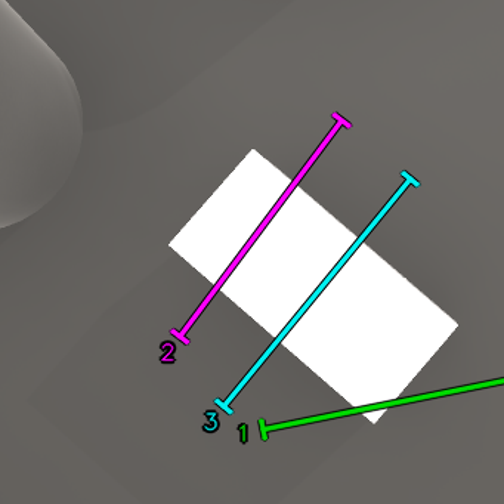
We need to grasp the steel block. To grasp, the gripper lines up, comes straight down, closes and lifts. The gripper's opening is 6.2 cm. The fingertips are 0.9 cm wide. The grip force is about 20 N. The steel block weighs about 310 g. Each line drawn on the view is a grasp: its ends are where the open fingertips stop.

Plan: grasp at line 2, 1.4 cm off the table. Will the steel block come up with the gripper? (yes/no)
yes
